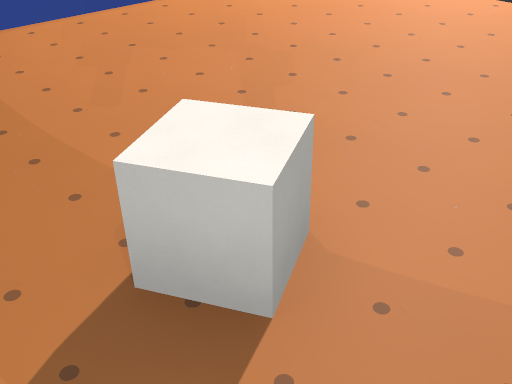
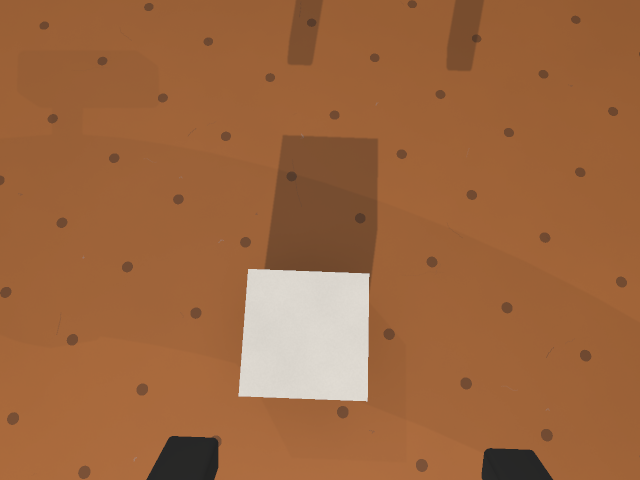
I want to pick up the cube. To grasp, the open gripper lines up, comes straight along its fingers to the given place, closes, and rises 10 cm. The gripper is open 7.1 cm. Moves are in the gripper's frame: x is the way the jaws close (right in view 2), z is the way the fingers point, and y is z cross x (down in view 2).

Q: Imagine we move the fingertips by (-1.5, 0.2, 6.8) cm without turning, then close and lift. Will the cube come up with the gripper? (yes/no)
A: no
